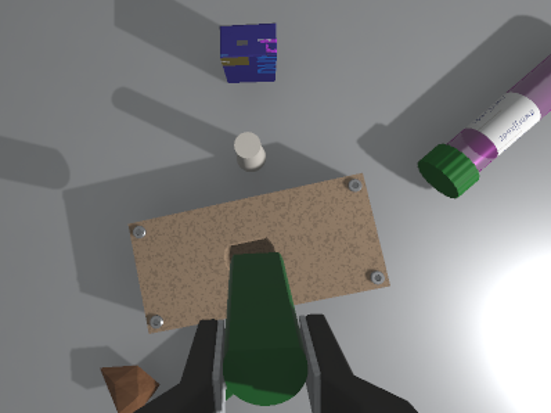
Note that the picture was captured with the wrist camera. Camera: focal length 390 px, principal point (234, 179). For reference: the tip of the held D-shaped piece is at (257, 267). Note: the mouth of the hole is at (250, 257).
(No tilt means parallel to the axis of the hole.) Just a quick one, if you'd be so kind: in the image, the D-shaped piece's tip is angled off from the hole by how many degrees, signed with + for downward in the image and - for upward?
-17°
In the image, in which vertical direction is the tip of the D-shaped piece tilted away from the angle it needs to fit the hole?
Up
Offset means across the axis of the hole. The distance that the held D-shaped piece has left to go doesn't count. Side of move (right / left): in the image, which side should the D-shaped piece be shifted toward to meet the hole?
Left
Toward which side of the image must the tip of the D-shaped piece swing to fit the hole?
Right
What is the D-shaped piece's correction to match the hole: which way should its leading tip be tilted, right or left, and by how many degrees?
Right, 3 degrees
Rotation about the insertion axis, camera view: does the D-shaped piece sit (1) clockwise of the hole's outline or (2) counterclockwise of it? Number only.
1
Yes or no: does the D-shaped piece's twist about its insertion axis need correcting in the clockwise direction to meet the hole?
No
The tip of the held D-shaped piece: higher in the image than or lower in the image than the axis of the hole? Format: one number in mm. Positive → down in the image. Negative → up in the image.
-1
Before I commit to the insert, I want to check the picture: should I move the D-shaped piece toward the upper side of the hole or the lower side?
Move it toward the lower side in the picture.
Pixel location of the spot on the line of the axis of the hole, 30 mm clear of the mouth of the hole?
(247, 265)
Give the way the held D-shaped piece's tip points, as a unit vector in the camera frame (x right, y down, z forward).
[0.02, -0.23, 0.97]
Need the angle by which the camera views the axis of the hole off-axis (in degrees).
7 degrees
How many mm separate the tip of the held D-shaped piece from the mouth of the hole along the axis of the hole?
Unclear when looking along the axis: probably 31 to 53 mm. A look from the side would settle it.
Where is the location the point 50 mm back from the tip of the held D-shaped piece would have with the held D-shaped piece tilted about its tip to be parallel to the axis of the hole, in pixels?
(252, 295)
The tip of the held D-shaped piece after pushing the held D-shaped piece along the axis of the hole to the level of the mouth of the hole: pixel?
(259, 254)
